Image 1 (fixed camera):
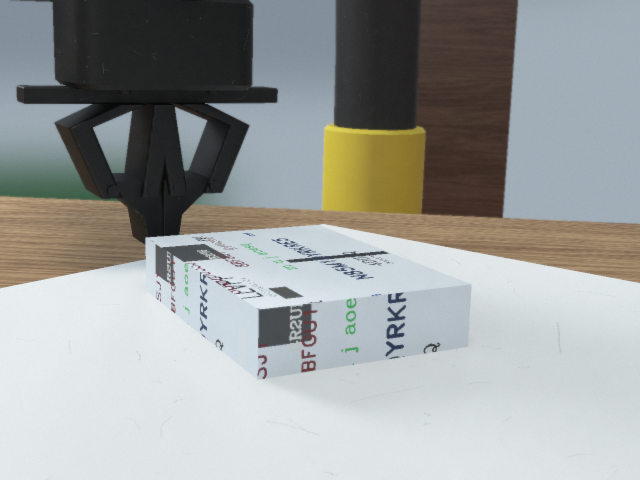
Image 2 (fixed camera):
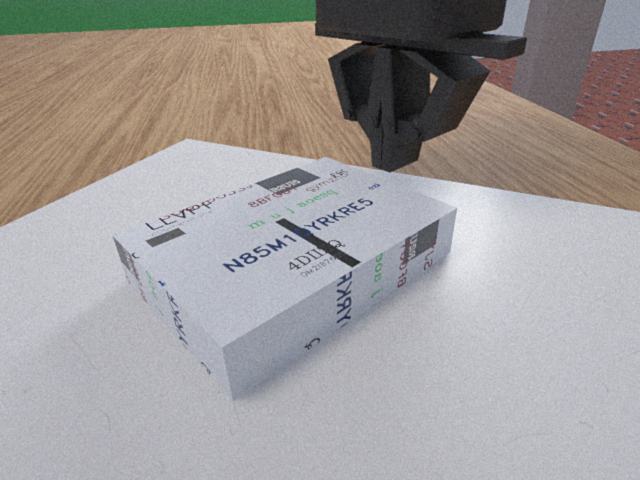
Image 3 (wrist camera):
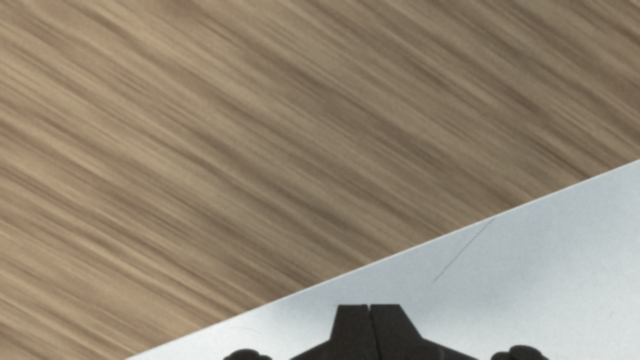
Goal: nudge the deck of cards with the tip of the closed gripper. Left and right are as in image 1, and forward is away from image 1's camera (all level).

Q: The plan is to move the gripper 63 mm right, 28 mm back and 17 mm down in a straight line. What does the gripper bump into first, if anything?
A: The deck of cards
